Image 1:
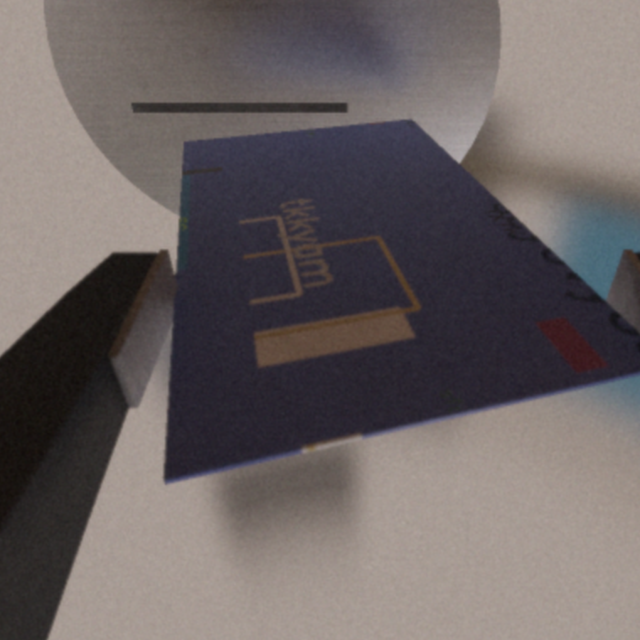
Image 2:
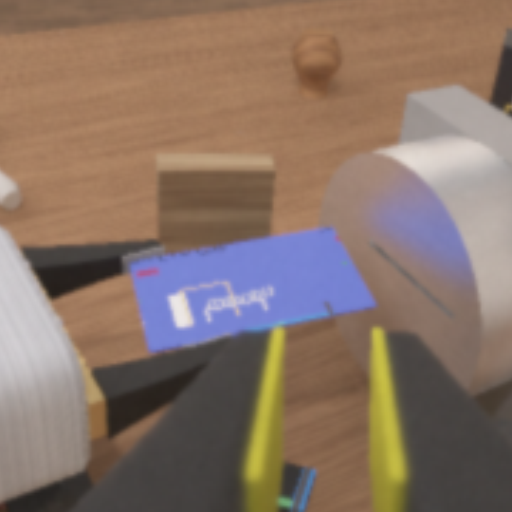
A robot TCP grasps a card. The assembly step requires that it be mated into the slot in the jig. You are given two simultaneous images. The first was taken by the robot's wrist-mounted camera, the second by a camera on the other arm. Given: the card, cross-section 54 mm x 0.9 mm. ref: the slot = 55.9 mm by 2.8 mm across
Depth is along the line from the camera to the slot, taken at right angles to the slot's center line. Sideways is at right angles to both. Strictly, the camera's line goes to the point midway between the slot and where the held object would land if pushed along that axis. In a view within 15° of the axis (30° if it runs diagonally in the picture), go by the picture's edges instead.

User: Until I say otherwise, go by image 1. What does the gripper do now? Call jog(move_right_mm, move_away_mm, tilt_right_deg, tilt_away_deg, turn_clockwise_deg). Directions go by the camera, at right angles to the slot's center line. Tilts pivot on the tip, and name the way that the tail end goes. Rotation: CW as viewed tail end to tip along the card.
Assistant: jog(-16.3, 7.0, -12, 11, 0)
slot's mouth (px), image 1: (239, 107)
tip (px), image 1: (302, 131)
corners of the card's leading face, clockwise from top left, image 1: (190, 140), (406, 119), (405, 122), (190, 144)
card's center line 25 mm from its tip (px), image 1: (324, 173)
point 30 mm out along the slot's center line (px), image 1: (214, 163)
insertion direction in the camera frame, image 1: [0.00, -0.56, 0.83]
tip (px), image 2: (353, 264)
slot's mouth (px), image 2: (409, 277)
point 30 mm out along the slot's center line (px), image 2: (347, 297)
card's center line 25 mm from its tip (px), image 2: (293, 275)
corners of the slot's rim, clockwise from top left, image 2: (369, 238), (454, 314), (453, 320), (368, 244)
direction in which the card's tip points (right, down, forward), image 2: [0.95, -0.17, 0.28]
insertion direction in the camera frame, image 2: [0.83, -0.22, 0.52]
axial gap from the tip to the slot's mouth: 15.3 mm
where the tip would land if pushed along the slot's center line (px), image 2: (383, 255)
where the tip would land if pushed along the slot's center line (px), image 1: (307, 105)
